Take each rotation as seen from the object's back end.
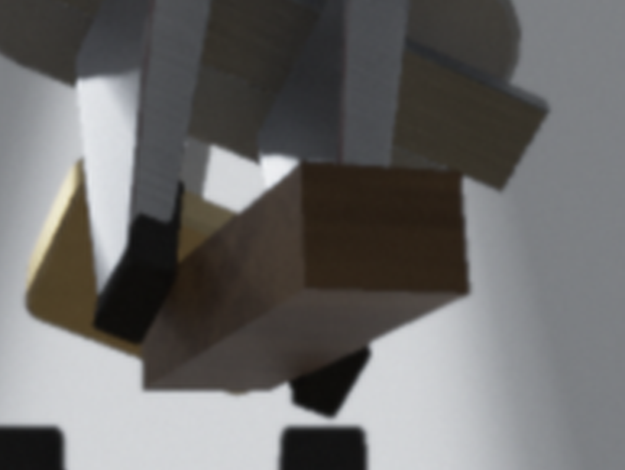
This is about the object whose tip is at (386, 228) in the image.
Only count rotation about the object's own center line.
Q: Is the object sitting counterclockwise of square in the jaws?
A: no
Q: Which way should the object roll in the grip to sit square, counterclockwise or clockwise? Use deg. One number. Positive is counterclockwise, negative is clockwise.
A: 20
